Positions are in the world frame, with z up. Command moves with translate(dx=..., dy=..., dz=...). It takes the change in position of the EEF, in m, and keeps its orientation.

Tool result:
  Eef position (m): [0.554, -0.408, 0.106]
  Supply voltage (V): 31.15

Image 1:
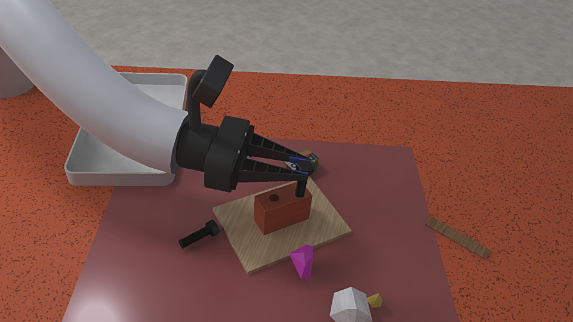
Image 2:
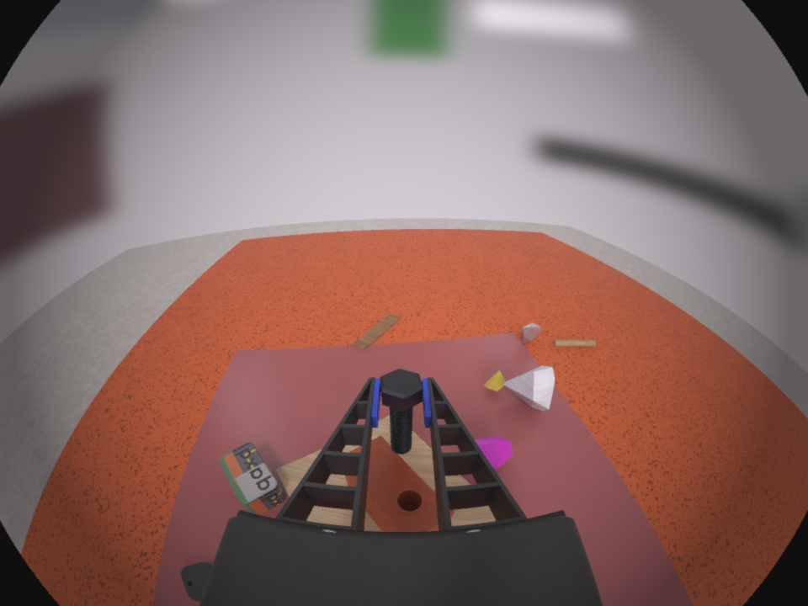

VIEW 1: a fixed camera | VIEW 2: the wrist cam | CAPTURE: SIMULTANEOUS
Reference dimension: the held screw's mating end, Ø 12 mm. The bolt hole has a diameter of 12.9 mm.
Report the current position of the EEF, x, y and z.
[0.554, -0.408, 0.106]

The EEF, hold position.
translate(dx=0.000, dy=0.000, dz=0.000)
